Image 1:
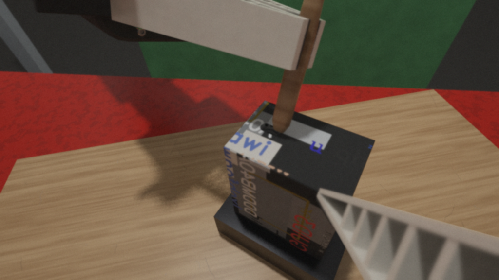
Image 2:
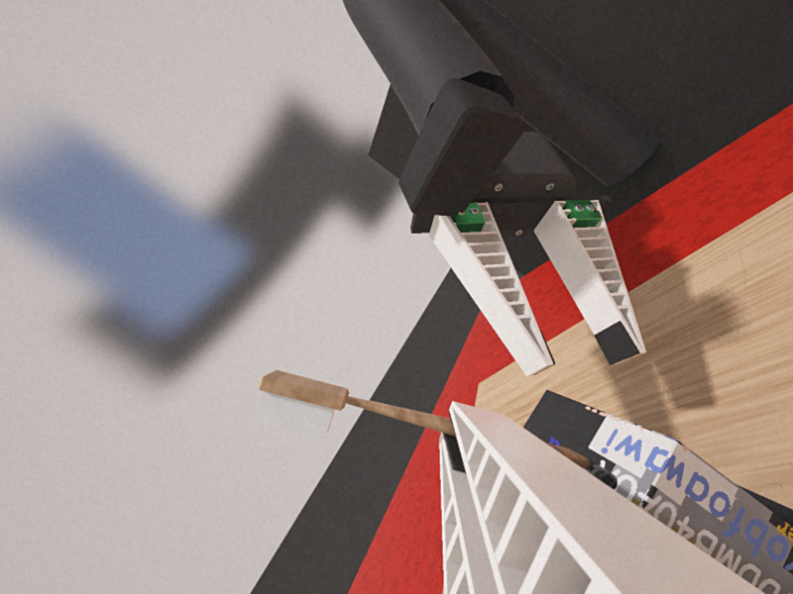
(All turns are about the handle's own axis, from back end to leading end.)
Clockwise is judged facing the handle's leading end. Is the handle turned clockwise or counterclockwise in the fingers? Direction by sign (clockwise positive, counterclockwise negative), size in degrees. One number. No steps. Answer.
16
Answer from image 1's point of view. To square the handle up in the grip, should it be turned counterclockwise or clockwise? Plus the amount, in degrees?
Clockwise, 16°
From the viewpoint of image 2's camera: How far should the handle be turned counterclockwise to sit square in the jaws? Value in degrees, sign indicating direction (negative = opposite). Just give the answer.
-16
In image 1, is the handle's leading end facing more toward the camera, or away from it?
Away
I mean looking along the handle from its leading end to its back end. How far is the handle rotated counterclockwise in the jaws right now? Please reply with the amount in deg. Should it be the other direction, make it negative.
-16
